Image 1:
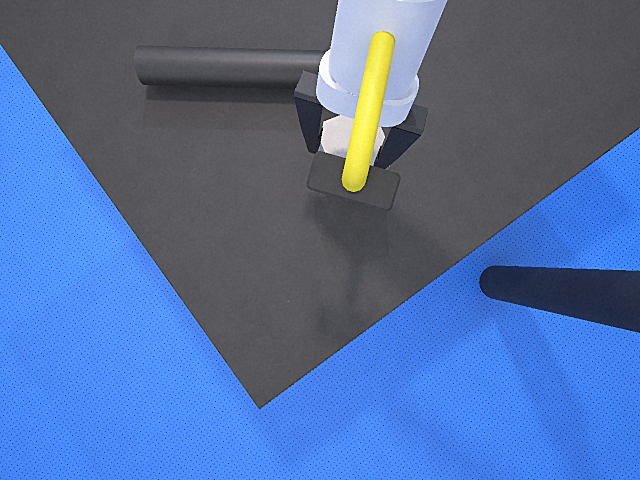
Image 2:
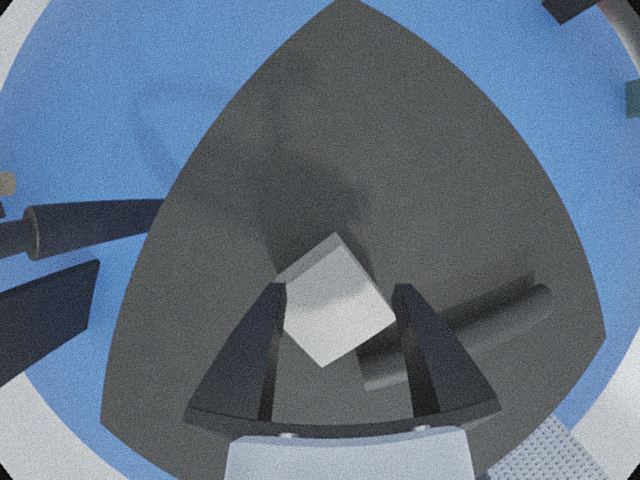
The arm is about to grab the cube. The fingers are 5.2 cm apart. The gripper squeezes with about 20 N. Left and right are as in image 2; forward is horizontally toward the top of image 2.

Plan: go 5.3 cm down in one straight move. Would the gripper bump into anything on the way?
Yes.
